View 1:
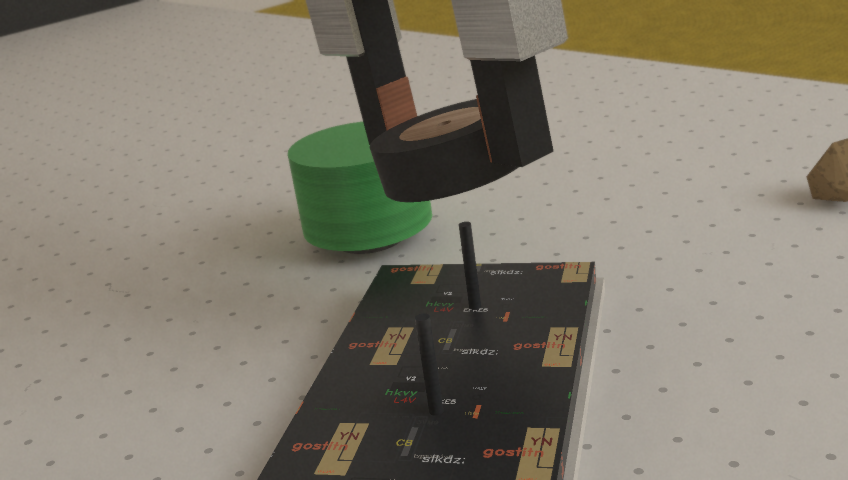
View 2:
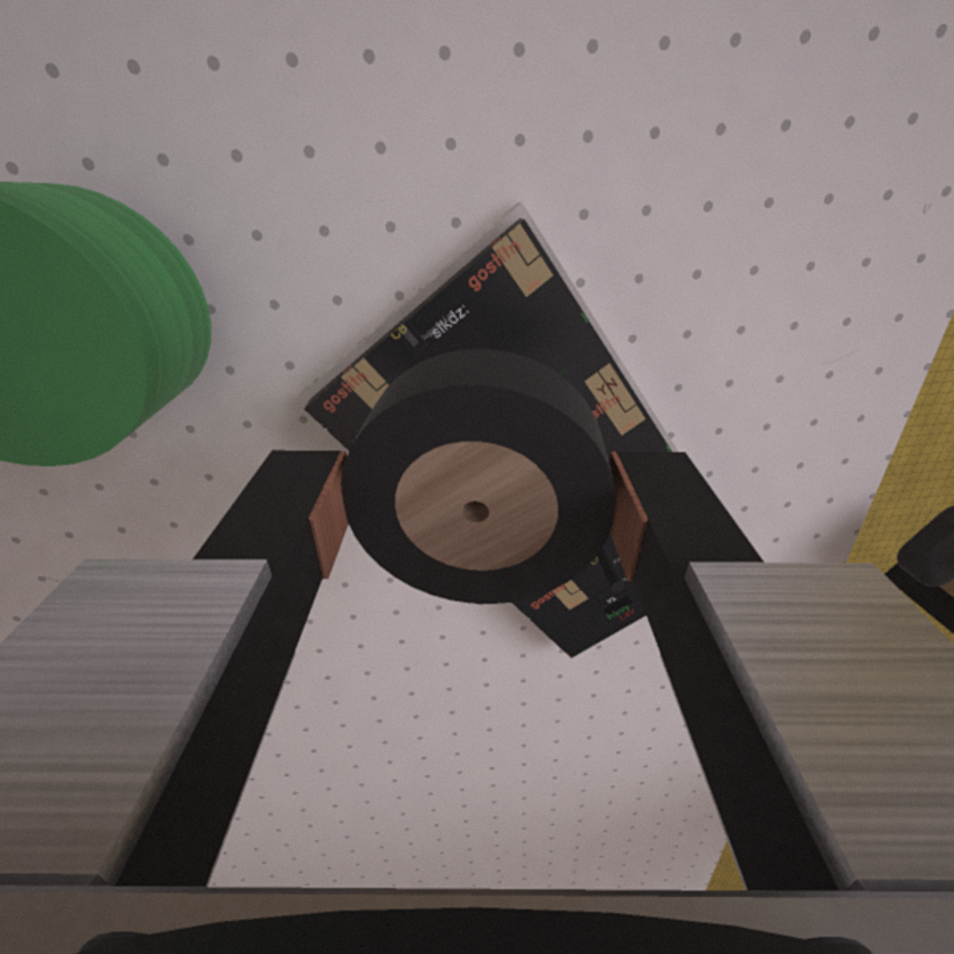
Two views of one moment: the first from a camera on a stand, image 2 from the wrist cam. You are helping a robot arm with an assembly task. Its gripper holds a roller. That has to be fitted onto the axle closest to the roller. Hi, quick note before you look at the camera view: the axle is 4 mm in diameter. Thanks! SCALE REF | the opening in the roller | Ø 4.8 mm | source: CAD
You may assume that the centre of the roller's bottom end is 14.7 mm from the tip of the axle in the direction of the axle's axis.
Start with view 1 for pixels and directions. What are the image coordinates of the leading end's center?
[459, 172]
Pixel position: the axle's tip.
[464, 224]
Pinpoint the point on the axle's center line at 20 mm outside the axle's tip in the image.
[457, 164]
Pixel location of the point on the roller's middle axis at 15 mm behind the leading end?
[445, 127]
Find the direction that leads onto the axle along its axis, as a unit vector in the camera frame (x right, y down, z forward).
[0.13, 0.91, 0.40]
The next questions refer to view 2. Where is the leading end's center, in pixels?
[482, 462]
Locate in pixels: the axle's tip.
[499, 449]
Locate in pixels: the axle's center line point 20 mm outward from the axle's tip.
[512, 494]
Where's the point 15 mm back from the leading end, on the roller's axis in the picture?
[476, 507]
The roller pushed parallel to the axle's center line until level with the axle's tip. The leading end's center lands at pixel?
[475, 432]
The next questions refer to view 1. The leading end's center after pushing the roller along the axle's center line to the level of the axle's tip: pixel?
[464, 215]
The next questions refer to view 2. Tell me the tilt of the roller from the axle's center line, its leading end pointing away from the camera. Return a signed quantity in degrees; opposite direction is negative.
-2.0
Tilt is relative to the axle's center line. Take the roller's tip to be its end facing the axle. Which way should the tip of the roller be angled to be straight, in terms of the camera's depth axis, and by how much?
Away from the camera, 2.0°
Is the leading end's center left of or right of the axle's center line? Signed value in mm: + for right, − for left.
-4
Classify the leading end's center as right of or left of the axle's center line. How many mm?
left, 4 mm
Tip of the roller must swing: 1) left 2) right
1
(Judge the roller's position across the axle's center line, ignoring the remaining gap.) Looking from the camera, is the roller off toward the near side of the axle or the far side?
Near side
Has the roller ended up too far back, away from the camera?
No
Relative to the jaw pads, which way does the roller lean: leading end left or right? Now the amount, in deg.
right, 4.4 deg
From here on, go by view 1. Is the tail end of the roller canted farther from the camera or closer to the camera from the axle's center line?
farther
